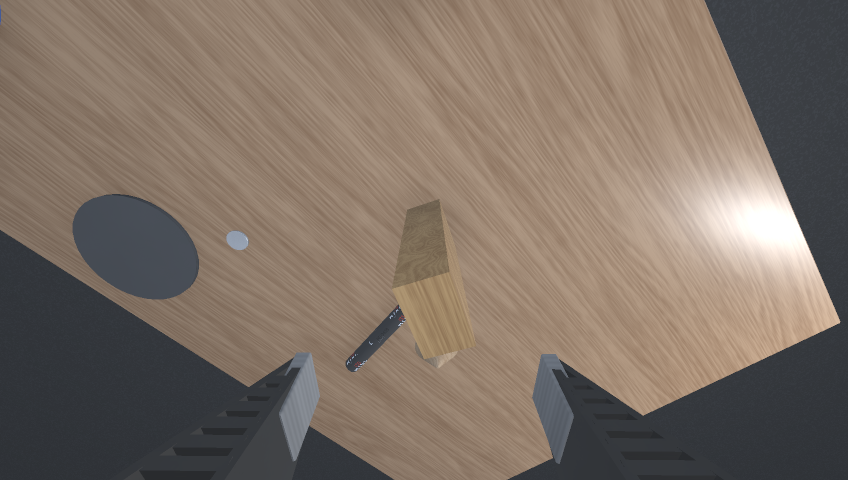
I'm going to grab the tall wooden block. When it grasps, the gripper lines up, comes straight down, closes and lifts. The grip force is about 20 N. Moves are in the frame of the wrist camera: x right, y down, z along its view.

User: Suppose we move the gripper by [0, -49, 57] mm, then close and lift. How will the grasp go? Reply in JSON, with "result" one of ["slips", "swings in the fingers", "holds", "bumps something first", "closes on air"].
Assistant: {"result": "slips"}

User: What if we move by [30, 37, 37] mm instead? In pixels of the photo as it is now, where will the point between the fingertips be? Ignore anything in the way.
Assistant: [488, 417]

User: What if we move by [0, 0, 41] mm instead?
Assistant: [425, 335]
